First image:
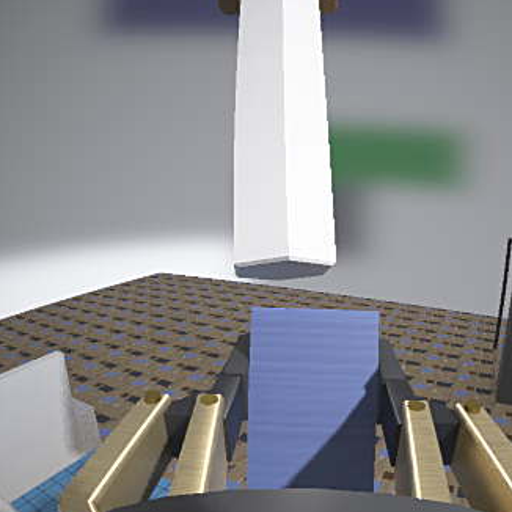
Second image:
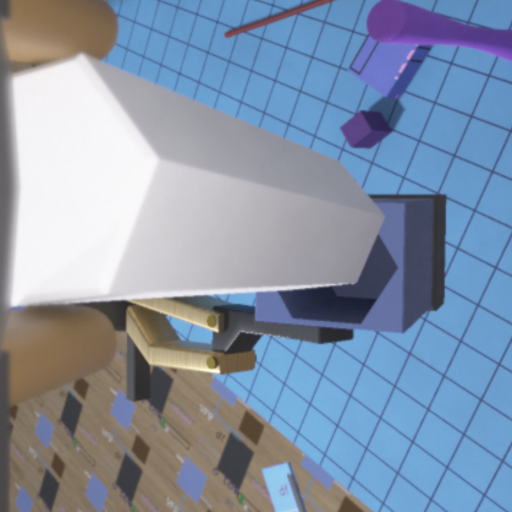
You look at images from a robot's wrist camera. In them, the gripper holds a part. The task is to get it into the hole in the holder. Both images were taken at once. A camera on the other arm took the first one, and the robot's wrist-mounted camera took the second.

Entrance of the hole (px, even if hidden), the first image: [315, 318]
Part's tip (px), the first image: [282, 271]
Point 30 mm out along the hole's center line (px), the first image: [317, 235]
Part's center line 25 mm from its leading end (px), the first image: [280, 205]
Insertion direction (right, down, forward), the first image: [-0.03, 0.99, -0.12]
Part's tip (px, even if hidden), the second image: [313, 226]
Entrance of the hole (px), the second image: [326, 264]
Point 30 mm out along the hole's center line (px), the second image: [300, 272]
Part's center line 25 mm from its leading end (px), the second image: [285, 222]
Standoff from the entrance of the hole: 16 mm
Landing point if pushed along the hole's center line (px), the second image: [326, 224]
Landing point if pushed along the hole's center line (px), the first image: [280, 316]
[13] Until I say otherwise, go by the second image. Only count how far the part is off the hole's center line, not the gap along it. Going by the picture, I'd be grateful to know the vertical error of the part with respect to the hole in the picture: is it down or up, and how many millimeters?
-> Up, 12 mm
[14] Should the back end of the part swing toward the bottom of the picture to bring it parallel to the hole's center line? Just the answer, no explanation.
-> Yes
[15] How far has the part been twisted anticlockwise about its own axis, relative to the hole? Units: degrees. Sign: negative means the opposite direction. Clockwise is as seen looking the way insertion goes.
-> 10
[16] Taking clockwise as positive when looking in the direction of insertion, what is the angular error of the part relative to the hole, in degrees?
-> -10°
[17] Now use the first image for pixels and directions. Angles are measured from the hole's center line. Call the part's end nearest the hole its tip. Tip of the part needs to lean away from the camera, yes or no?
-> No
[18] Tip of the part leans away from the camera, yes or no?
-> Yes
